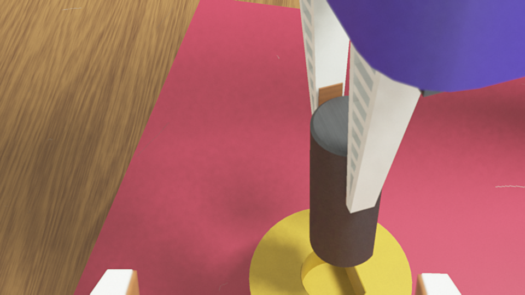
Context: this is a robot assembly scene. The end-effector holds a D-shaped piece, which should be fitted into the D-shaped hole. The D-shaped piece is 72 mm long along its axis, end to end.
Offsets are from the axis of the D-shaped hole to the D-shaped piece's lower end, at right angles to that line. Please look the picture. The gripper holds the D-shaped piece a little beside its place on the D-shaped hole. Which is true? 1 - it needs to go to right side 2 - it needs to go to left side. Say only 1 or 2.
2
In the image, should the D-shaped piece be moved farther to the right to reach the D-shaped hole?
No
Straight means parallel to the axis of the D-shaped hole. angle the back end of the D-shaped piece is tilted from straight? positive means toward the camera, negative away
-3°
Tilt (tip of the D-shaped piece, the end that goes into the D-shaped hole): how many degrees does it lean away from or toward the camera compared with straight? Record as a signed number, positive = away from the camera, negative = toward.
-3°
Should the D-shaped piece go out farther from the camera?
Yes
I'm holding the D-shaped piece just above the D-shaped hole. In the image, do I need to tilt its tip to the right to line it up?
No
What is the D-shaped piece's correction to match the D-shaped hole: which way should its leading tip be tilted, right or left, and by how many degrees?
Left, 2 degrees
